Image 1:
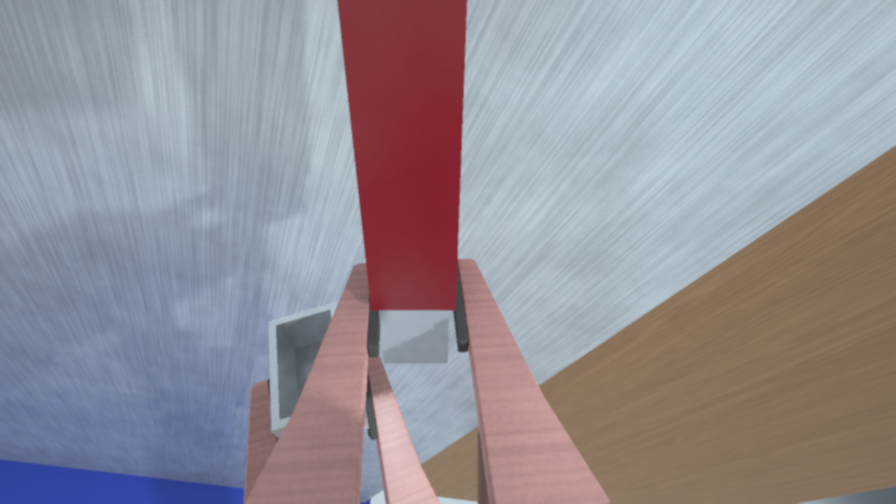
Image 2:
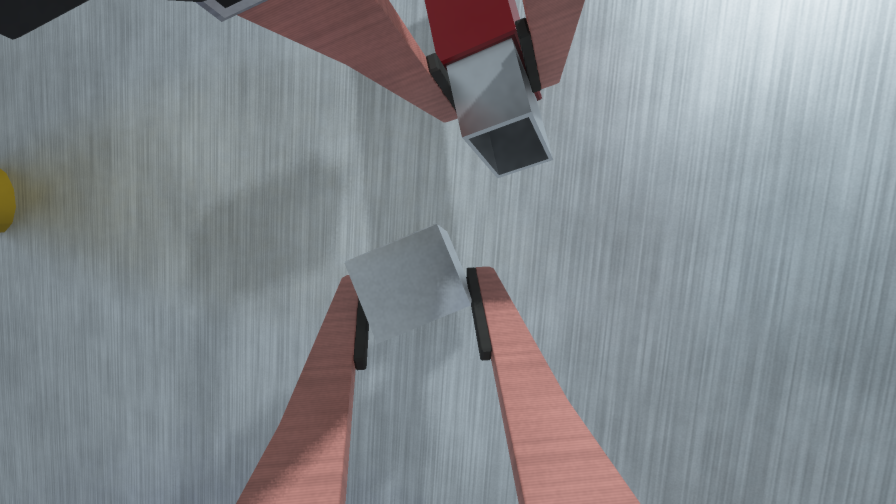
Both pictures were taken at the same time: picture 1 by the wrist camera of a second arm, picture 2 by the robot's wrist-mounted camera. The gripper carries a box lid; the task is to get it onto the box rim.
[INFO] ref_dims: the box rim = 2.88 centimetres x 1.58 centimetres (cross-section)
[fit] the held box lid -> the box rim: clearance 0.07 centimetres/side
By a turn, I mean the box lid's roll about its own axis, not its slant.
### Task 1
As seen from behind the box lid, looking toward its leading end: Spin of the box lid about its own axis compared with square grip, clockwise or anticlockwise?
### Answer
anticlockwise
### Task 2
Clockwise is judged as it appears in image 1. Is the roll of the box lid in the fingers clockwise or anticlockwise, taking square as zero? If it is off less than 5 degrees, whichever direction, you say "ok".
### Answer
clockwise
